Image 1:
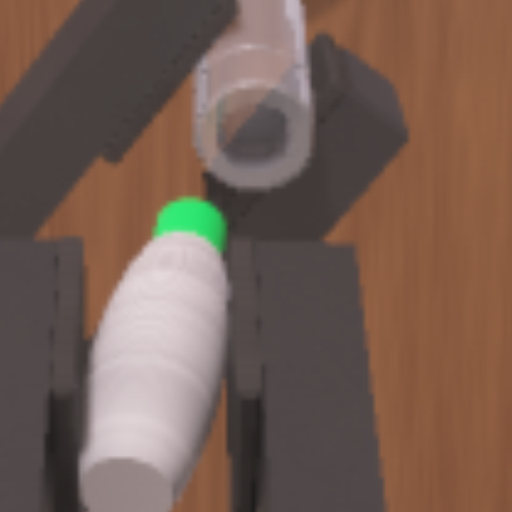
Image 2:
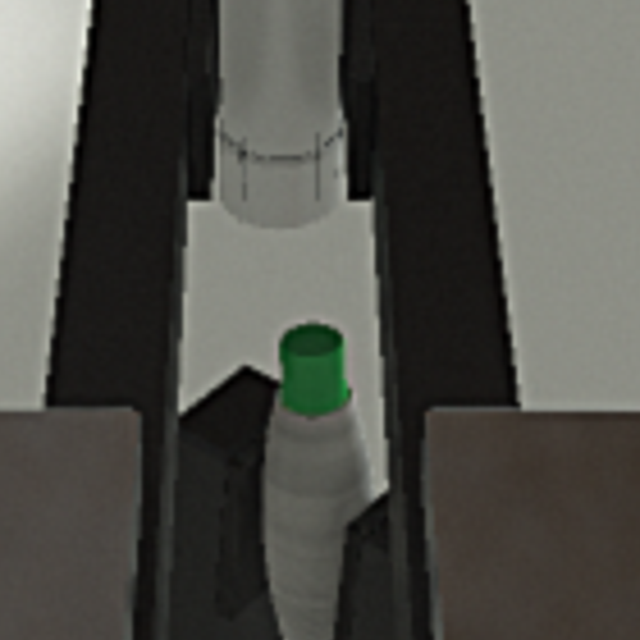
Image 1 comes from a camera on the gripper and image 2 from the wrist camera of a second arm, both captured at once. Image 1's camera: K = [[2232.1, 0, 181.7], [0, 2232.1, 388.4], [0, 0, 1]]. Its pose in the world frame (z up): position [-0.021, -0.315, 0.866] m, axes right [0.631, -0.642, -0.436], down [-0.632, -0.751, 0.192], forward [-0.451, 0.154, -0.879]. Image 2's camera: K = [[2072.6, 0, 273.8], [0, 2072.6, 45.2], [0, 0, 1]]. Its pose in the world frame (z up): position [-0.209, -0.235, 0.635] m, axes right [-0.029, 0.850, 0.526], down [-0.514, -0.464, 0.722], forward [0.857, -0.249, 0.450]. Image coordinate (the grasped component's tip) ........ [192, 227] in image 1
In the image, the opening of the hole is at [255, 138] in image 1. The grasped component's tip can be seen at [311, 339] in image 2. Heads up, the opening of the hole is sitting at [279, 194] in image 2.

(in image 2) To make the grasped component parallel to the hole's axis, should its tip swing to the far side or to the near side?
Near side

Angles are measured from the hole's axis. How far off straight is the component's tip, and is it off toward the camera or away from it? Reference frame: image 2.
10°, away from the camera

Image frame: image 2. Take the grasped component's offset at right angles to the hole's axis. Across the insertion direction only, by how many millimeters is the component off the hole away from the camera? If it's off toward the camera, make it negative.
-4.5 mm

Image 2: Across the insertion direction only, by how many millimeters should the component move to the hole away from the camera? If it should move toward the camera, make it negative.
+4.5 mm

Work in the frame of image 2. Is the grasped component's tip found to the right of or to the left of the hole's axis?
Right

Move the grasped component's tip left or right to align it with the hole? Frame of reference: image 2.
Left

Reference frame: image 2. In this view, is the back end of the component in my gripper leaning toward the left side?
No
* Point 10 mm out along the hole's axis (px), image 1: [258, 198]
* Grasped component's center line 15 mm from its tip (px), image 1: [161, 351]
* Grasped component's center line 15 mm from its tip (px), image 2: [318, 502]
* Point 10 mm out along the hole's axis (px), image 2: [279, 296]
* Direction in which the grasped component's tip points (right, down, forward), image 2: [-0.04, -0.91, -0.41]
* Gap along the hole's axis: 10.3 mm
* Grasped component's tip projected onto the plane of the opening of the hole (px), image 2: [313, 233]
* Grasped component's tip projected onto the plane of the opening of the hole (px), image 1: [192, 163]

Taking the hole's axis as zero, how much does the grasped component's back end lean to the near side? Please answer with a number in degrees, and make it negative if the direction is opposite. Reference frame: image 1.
-6

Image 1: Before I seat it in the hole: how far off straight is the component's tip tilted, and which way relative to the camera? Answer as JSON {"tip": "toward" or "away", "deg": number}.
{"tip": "toward", "deg": 6}
